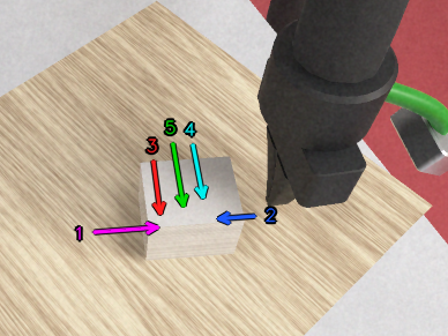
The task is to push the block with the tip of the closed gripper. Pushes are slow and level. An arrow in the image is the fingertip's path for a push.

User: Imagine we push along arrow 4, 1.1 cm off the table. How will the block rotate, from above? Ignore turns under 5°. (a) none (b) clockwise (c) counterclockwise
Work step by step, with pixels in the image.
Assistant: The push goes from (192, 145) to (202, 197).
In the image, it goes mostly down.
The center of mass is at (187, 208). Projected to the push's height, it's at (185, 219).
The push's line passes right of the center of mass.
Pushing down, right of the center of mass, turns it clockwise.
Answer: b
